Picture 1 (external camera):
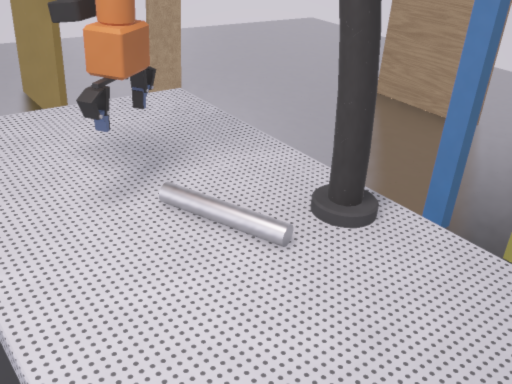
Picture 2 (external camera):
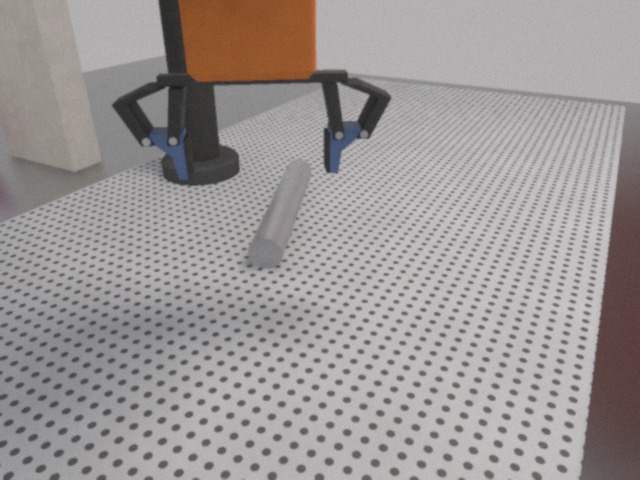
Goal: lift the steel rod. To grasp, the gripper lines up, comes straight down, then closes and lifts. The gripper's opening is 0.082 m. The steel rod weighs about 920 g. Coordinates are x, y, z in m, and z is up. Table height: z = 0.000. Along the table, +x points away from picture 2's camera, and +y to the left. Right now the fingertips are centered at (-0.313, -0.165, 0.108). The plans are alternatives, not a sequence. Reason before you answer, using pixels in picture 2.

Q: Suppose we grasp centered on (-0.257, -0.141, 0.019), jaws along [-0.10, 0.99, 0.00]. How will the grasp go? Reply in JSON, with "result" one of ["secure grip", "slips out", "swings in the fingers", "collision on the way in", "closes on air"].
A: Open fingertips: (190, 252) and (293, 247)
Their height above the table: 0.019 m
Way in: clear.
The fingers overlap it by 0.010 m from their tips.
They meet a corner or a slope.
That's too steep for friction to hold.
Answer: {"result": "slips out"}

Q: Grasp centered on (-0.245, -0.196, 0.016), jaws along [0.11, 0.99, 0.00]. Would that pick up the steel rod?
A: Open fingertips: (263, 243) and (361, 248)
Their height above the table: 0.016 m
Way in: a finger hits the steel rod at (259, 236).
Answer: No.
